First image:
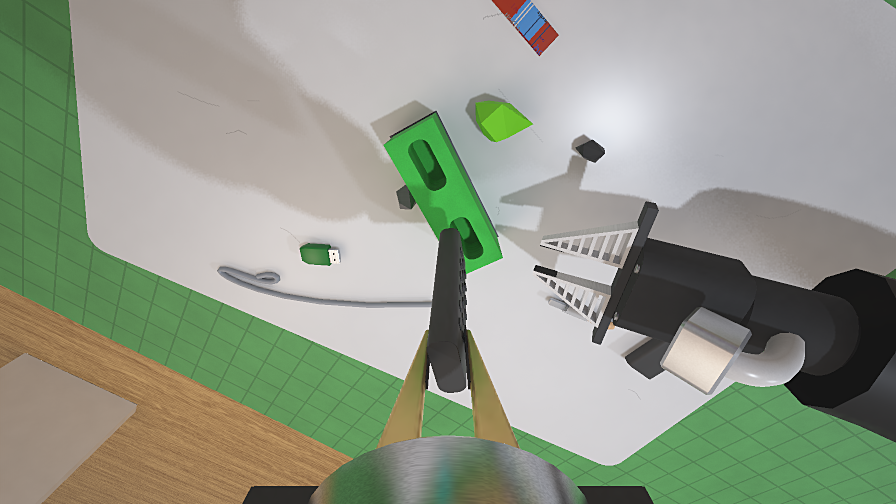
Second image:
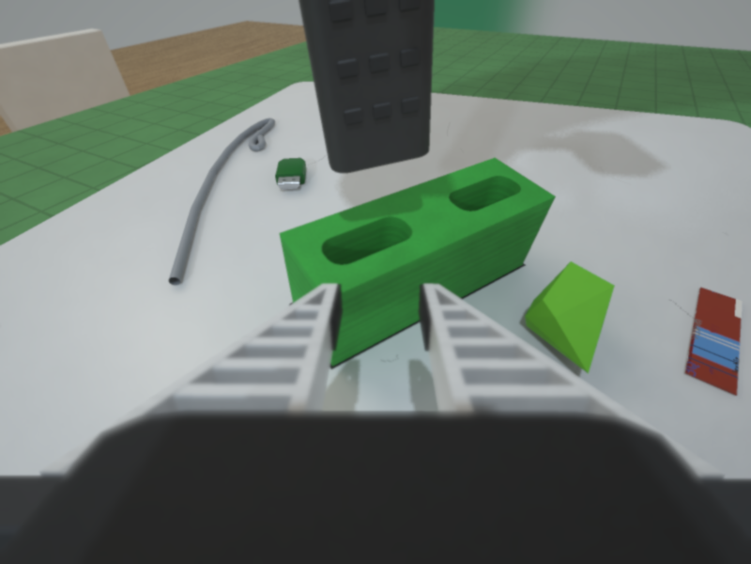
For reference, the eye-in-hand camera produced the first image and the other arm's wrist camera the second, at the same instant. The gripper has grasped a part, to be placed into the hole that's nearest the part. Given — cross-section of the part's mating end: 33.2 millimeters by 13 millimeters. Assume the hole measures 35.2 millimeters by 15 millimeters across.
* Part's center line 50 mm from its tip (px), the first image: (450,300)
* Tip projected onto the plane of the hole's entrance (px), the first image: (453,234)
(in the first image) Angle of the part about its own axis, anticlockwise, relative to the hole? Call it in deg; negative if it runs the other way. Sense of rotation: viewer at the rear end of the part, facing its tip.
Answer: -17
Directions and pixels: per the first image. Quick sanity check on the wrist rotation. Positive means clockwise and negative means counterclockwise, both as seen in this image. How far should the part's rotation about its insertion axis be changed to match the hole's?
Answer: -17°
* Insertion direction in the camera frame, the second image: [-0.05, 0.66, 0.75]
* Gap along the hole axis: 0.0268 m
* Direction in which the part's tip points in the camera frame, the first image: [0.04, -0.54, 0.84]
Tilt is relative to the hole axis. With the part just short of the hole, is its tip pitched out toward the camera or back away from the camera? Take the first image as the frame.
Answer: Out toward the camera
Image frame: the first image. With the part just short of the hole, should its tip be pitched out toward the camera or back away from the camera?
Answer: Back away from the camera
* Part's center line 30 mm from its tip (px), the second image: (371,51)
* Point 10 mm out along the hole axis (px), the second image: (369,217)
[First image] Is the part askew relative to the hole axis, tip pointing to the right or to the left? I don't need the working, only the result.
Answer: Right
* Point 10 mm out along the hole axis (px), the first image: (467,244)
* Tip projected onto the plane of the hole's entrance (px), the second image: (375,221)
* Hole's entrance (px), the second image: (368,239)
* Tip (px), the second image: (379,155)
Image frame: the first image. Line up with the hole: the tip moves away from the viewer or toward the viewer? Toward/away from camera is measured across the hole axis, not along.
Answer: Away
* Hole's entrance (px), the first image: (466,238)
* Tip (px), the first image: (452,250)
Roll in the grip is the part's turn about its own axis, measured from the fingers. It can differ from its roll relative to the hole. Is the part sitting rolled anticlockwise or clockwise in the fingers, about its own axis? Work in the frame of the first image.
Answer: Anticlockwise
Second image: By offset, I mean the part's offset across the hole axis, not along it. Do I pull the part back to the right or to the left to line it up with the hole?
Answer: left
